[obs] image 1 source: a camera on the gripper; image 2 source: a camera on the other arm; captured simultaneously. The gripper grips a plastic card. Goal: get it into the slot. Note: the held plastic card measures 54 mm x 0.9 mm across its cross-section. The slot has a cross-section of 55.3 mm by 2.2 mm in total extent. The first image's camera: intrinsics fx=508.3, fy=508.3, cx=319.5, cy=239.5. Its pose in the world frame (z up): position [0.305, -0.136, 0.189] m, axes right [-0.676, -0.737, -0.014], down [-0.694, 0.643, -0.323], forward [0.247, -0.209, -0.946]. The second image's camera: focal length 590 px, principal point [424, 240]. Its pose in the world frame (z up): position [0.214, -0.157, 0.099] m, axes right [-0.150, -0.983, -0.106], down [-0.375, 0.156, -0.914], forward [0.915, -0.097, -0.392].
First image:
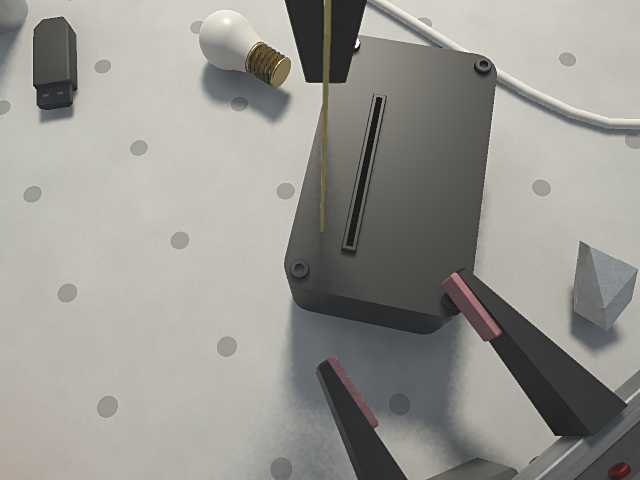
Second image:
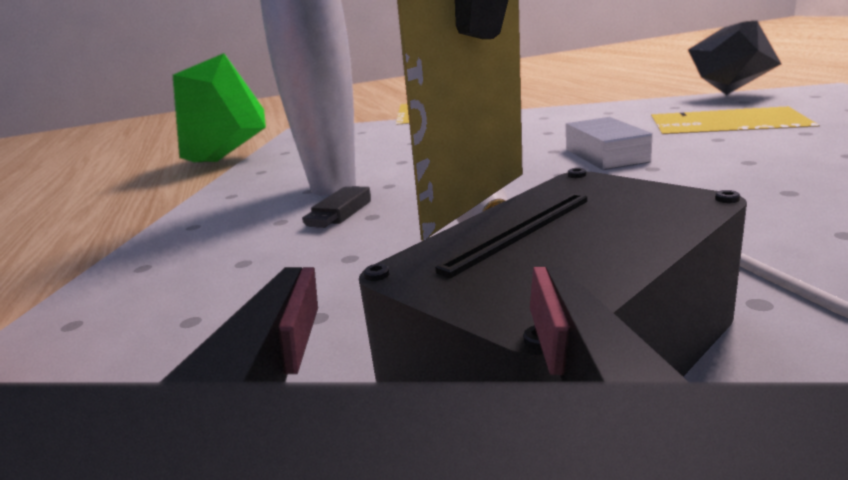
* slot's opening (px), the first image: [365, 167]
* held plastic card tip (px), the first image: [322, 153]
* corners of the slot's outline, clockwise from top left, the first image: [376, 97], [382, 98], [352, 246], [345, 244]
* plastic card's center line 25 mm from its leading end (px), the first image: [324, 110]
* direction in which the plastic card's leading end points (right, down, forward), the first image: [-0.01, 0.32, 0.95]
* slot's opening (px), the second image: [519, 226]
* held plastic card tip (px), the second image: [477, 204]
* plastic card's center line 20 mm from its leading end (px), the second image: [474, 132]
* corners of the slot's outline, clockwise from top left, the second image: [443, 264], [574, 194], [580, 196], [450, 266]
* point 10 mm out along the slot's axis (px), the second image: [517, 190]
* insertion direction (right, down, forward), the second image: [0.11, 0.91, 0.39]
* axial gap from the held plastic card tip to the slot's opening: 3.6 mm
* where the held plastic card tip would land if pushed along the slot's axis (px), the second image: [478, 216]
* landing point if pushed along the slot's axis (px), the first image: [323, 159]
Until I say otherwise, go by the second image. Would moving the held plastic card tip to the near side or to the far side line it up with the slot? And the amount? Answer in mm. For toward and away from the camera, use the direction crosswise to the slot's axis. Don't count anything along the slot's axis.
9.6 mm to the near side
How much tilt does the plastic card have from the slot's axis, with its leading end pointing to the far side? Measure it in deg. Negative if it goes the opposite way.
0
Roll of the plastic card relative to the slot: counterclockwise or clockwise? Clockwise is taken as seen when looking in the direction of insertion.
counterclockwise
